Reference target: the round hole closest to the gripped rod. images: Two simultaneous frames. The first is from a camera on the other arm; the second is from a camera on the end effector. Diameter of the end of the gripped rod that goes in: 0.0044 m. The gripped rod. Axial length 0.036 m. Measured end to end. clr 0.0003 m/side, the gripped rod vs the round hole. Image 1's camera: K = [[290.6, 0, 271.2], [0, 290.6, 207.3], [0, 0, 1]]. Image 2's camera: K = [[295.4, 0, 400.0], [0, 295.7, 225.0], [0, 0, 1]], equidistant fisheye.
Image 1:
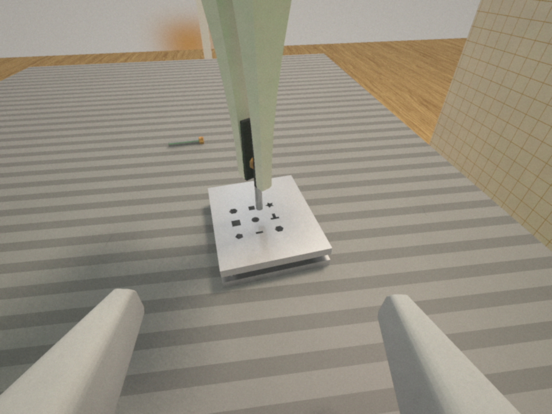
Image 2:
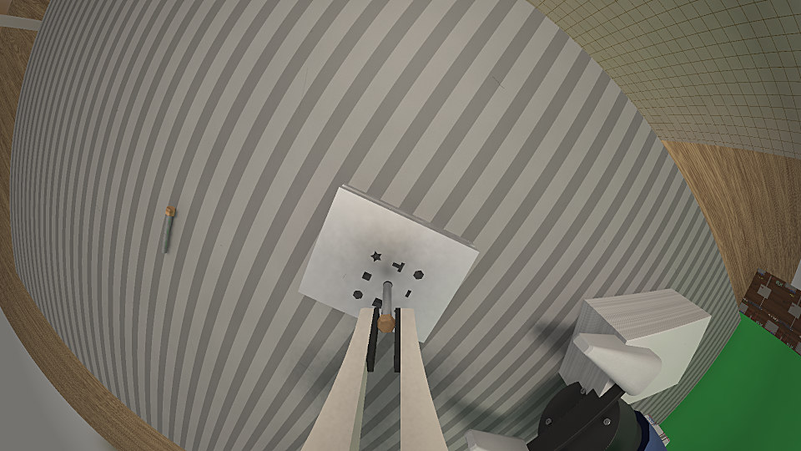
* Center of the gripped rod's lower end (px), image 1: (259, 208)
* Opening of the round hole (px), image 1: (255, 219)
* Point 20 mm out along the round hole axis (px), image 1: (253, 195)
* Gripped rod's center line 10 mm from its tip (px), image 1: (258, 195)
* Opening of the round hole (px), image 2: (387, 285)
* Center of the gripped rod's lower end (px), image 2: (387, 286)
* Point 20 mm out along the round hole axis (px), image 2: (386, 304)
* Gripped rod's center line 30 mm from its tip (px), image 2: (386, 319)
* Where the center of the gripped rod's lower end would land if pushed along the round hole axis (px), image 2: (388, 279)
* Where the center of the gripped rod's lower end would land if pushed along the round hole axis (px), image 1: (259, 217)
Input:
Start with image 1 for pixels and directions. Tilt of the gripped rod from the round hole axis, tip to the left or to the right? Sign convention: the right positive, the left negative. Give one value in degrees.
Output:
0
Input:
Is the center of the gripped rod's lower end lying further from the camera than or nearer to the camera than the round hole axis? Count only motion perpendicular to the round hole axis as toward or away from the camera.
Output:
Further
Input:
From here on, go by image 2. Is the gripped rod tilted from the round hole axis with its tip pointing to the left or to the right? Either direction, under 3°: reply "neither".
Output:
neither
